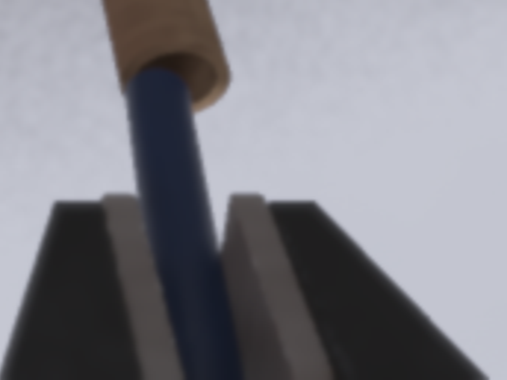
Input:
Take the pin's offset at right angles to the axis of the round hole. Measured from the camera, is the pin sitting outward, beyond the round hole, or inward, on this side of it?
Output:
Inward

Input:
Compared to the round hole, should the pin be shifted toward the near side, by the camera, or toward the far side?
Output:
Toward the far side, 0.9 mm.

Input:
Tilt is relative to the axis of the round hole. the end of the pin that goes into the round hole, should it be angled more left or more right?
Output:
left

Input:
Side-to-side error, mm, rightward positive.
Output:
-1.8 mm

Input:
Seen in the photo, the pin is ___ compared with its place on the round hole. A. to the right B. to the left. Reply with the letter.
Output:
B

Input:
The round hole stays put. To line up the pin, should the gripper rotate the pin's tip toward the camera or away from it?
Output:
Rotate the tip 9° toward the camera.

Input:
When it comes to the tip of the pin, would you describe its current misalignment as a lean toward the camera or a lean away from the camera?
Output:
Away
